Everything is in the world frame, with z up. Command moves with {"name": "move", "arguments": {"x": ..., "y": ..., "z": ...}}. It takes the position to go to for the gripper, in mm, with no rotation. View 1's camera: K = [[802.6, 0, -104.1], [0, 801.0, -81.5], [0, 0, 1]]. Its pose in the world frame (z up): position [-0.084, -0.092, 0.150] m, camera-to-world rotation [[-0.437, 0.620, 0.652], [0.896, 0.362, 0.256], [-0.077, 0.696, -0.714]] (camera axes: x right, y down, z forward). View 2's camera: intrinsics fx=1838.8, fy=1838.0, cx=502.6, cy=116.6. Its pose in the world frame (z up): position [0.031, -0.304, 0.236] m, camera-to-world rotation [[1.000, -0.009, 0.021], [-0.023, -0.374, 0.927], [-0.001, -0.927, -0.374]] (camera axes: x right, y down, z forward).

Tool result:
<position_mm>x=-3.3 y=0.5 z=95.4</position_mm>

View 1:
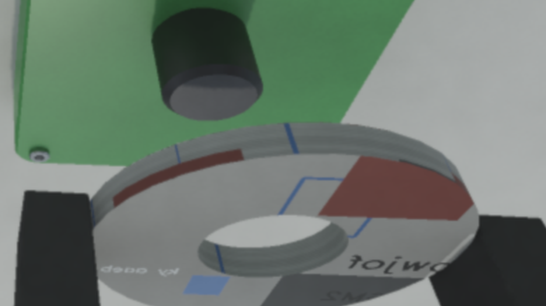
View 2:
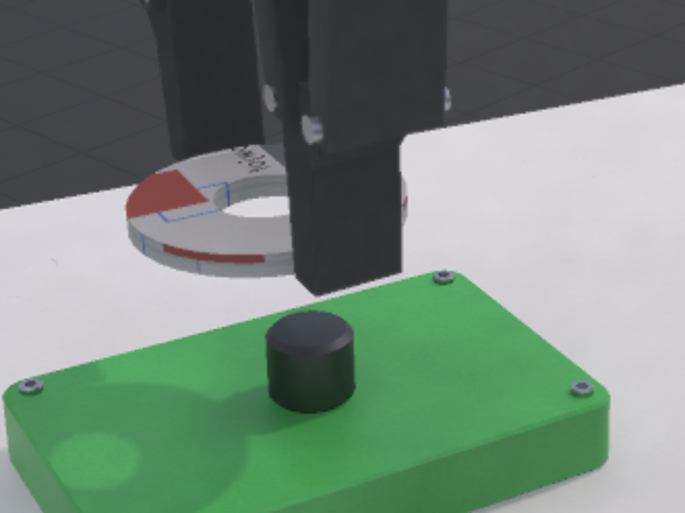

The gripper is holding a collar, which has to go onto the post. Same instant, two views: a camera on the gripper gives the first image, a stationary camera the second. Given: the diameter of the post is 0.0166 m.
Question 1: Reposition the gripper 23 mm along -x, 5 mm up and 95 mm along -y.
{"name": "move", "arguments": {"x": -26.3, "y": -94.5, "z": 100.4}}
